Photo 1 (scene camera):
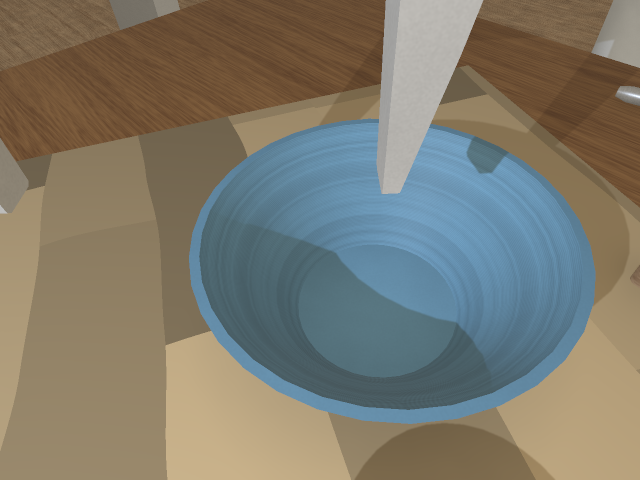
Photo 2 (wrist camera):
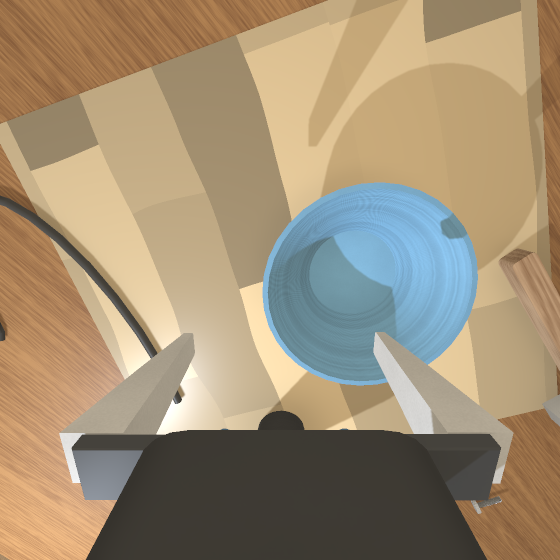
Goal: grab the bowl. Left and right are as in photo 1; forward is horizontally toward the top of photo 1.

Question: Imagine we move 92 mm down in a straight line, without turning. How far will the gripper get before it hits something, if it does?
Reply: About 83 mm
